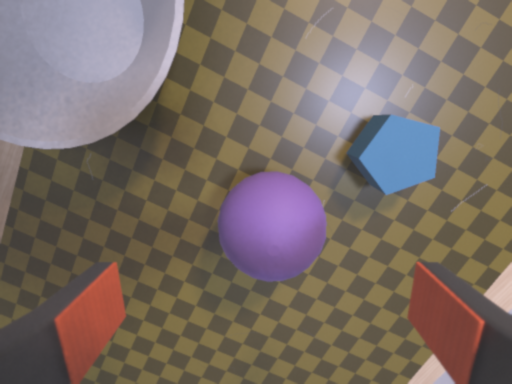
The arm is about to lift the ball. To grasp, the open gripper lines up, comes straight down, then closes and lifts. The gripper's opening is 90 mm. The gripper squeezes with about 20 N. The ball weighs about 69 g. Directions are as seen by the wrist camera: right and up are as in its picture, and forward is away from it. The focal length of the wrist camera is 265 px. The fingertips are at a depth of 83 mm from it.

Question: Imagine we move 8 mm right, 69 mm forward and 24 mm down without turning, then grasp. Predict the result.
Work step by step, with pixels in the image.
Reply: Open fingertips: (196, 286) and (354, 287)
Their height above the table: 39 mm
Way in: clear.
The fingers overlap it by 9 mm from their tips.
They only catch its edge, so the first finger pushes it aside.
Answer: A finger catches its edge, and pushes it aside.

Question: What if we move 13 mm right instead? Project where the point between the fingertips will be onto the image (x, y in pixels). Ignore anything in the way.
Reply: (307, 290)

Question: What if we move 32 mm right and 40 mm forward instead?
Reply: (330, 258)

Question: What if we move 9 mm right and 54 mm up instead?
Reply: (292, 118)
